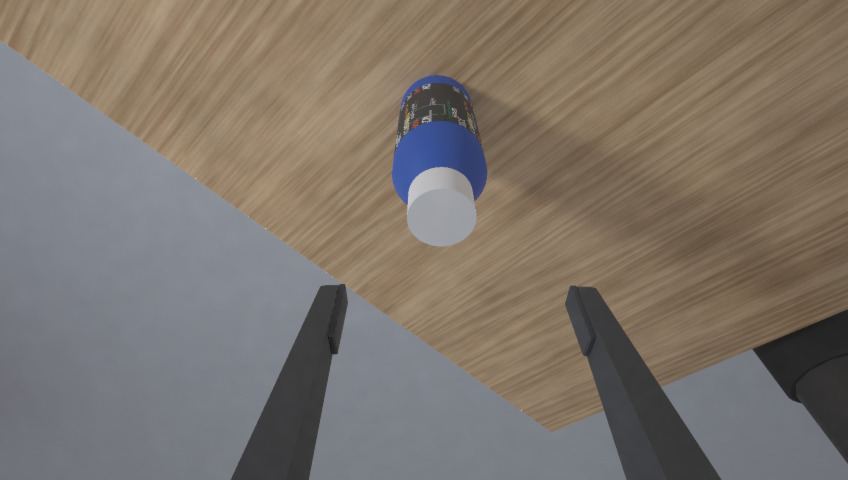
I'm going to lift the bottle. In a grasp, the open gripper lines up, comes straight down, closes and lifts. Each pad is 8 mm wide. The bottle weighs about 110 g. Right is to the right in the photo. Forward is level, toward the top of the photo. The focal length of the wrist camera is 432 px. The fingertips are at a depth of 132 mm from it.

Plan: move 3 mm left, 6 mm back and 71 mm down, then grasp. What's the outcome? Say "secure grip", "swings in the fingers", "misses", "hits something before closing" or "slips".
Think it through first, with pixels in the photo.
Open fingertips: [366, 189] and [517, 190]
Their height above the table: 94 mm
Way in: clear.
The fingers overlap it by 23 mm from their tips.
Width at the pads: 30 mm
Once gripped, the pads press on it about 30° from head-on.
Weight: about 110 g
Center of mass: [438, 147], 1 mm horizontally from the middle of where it's gripped
The pads can hold that.
Answer: secure grip

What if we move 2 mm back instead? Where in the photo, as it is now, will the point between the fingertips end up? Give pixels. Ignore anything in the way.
[456, 299]

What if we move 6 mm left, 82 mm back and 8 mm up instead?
[432, 454]
